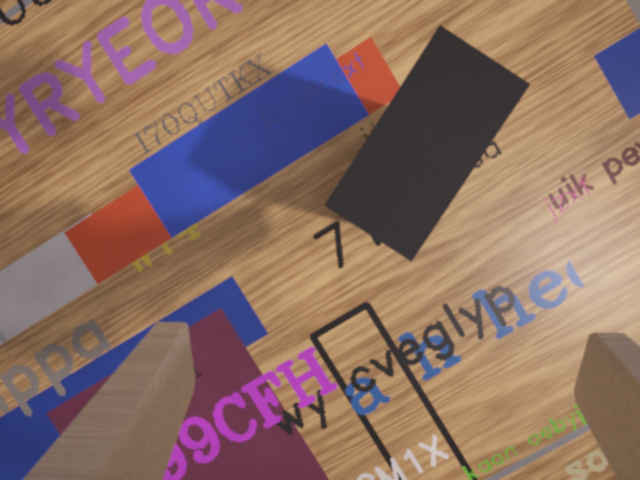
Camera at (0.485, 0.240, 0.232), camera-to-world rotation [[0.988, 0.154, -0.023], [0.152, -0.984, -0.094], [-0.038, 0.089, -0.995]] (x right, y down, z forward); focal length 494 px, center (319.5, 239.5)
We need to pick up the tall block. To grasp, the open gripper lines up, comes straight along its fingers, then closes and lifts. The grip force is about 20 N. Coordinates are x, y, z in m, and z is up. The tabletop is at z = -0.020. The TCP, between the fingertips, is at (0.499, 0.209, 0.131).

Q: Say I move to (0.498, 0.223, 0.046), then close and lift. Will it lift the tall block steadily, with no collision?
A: No

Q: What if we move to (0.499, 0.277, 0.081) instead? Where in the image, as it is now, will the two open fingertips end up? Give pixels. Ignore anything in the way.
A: (270, 81) and (544, 82)
